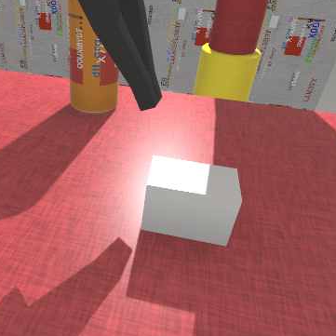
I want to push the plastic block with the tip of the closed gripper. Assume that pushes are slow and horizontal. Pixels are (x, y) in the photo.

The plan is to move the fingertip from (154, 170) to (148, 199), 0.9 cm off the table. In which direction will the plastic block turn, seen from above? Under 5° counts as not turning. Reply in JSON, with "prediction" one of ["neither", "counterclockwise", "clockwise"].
{"prediction": "counterclockwise"}
